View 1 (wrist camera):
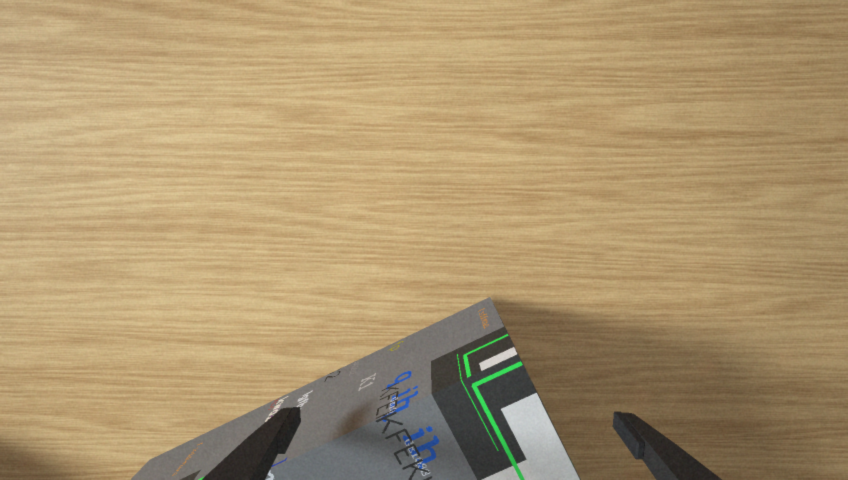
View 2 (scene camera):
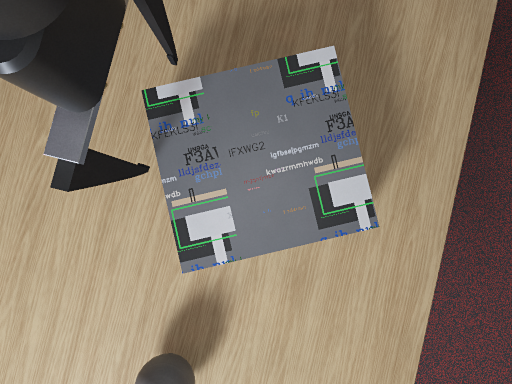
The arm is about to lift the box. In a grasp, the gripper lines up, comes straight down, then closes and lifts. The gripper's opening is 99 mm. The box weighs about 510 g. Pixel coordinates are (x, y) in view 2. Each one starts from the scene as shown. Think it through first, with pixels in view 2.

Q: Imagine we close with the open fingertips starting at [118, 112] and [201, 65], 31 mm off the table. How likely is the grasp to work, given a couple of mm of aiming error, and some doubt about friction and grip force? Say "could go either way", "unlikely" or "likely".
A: Way in: clear.
Between the pads: nothing. They close 5 mm to the side of it.
Answer: unlikely

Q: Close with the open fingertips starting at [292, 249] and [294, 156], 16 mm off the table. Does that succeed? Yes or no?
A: Way in: a finger hits the box at [298, 147].
Answer: No
